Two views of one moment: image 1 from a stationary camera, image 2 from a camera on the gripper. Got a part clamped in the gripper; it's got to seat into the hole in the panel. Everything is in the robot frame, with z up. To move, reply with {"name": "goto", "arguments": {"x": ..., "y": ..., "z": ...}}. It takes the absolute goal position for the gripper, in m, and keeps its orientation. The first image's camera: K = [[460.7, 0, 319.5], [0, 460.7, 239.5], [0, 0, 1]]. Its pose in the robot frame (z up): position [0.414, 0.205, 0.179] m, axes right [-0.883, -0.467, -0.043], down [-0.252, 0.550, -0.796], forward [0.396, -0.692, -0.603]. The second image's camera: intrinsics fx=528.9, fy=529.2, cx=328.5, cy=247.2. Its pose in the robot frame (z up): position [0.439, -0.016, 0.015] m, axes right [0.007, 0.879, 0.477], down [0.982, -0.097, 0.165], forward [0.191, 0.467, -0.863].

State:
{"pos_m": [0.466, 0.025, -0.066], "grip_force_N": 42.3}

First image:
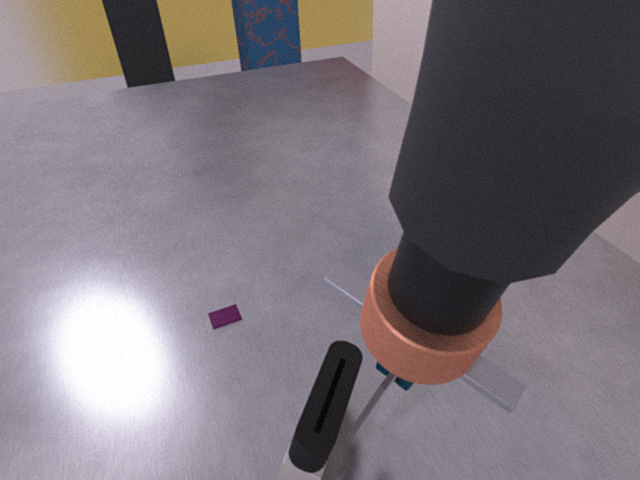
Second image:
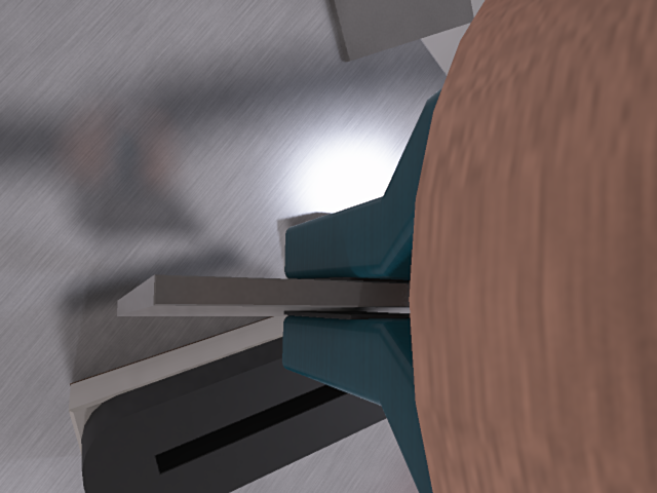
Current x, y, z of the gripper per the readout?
[0.466, 0.025, -0.066]
